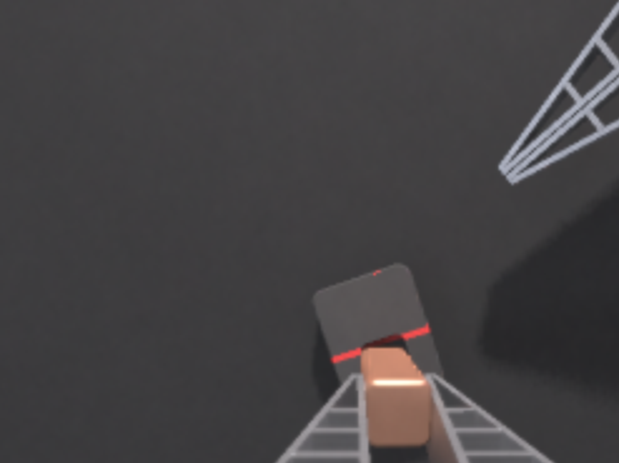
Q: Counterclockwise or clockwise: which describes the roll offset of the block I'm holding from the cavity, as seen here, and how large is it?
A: Clockwise, 19°.

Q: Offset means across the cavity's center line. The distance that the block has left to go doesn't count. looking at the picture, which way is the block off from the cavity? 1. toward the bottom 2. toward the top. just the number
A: 1

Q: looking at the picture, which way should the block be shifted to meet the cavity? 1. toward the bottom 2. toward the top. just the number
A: 2

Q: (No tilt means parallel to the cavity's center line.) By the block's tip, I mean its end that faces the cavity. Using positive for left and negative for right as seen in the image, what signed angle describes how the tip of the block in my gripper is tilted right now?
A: 6°

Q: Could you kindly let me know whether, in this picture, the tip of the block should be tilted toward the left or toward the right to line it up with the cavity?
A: The tip should be tilted toward the right.
